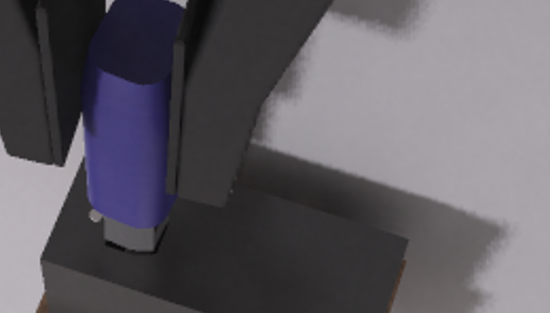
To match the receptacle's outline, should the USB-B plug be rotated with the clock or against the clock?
against
